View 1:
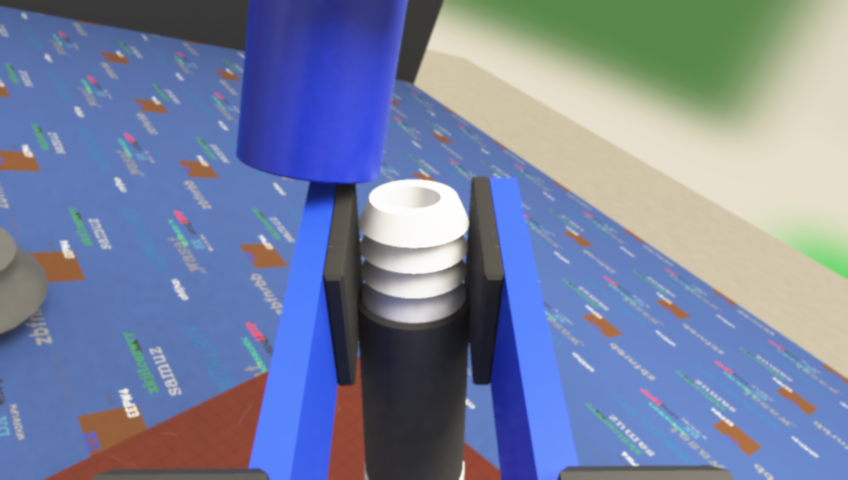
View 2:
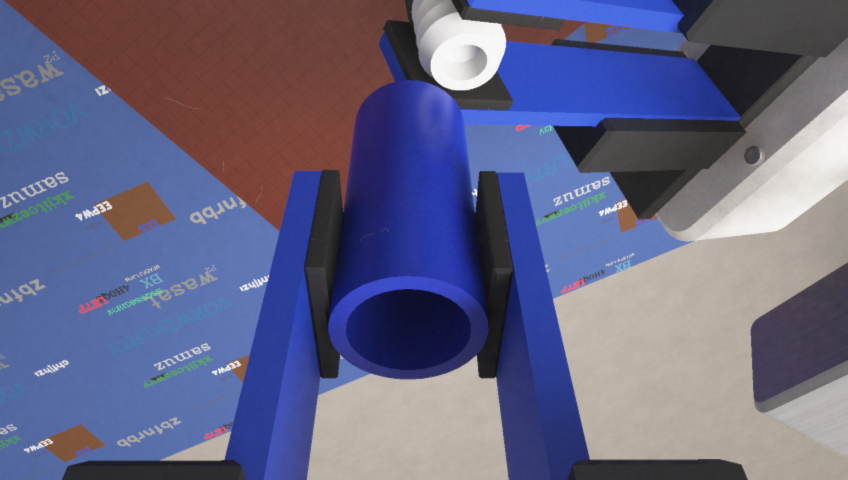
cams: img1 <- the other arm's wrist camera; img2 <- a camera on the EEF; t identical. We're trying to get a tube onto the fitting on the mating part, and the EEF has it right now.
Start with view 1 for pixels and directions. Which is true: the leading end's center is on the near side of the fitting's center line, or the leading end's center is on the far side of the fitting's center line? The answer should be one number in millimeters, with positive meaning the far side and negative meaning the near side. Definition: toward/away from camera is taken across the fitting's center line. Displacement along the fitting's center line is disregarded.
6.4

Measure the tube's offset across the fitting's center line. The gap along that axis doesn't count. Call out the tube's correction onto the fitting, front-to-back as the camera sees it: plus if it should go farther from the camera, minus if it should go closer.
-6.4 mm

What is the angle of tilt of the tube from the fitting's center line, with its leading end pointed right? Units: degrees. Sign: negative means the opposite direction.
-11

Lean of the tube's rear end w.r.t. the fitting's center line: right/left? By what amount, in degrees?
right, 11 degrees

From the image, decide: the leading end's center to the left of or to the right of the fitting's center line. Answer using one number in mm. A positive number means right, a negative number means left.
-14.1

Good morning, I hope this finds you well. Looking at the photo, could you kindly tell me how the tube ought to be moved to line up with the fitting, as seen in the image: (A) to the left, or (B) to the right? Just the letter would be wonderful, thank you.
B

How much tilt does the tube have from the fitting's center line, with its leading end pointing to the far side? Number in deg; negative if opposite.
-9

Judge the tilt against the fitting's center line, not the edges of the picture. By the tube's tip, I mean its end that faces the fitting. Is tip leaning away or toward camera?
toward
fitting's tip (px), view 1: [413, 197]
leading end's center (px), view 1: [309, 164]
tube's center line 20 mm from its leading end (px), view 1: [327, 16]
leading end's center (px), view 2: [409, 129]
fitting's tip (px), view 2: [465, 63]
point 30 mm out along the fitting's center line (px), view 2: [497, 200]
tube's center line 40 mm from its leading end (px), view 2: [408, 290]
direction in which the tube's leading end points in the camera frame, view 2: [-0.01, -0.66, 0.75]
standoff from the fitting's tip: 2.7 mm
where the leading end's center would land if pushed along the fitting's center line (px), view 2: [408, 119]
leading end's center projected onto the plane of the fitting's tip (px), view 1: [310, 182]

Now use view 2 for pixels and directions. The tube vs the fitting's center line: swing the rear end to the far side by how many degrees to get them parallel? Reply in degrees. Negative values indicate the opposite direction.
14
